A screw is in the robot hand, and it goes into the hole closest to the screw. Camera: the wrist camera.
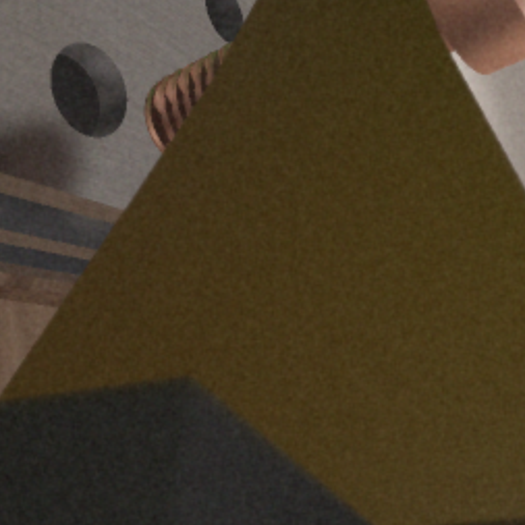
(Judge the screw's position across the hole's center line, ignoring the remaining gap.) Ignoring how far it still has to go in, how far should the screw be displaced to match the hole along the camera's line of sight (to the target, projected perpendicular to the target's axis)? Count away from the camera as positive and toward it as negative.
-2.0 mm

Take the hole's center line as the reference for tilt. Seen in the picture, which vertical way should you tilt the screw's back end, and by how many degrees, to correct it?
Down, 7°

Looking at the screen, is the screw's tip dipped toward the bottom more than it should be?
Yes

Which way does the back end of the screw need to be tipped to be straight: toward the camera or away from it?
The back end needs to be tipped away from the camera.

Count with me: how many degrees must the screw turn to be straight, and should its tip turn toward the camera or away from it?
8 degrees, toward the camera.

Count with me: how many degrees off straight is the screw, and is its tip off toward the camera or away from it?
8 degrees, away from the camera.

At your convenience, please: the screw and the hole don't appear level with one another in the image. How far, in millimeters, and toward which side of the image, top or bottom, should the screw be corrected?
Toward the top, 12.3 mm
